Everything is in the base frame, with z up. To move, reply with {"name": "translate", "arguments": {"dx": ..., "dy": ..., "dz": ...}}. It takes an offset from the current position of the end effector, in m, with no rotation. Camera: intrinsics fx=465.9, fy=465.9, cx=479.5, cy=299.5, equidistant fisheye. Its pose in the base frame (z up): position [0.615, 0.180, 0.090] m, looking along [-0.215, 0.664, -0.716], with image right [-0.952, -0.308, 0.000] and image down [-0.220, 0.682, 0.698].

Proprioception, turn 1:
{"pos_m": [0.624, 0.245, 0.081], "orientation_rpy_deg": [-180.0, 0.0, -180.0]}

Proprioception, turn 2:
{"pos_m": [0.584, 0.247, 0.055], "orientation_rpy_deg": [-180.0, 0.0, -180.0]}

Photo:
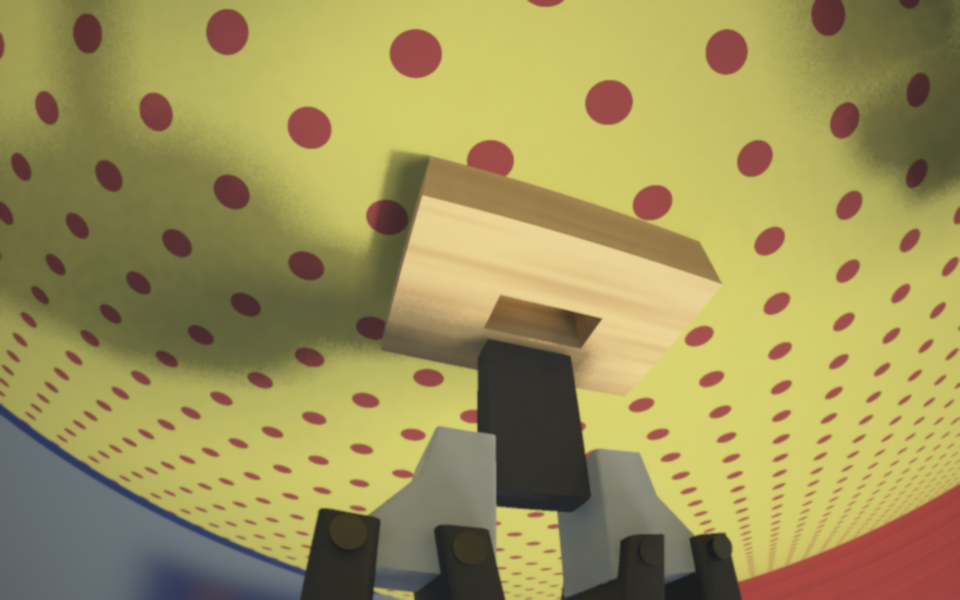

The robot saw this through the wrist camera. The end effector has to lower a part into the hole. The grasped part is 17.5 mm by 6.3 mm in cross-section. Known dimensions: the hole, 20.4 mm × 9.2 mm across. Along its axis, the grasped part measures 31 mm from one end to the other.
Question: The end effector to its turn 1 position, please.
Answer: {"name": "translate", "arguments": {"dx": 0.040, "dy": -0.002, "dz": 0.026}}
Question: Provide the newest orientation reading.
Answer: [-180.0, 0.0, -180.0]
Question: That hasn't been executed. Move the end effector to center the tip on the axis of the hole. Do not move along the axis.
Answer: {"name": "translate", "arguments": {"dx": 0.000, "dy": -0.009, "dz": 0.000}}
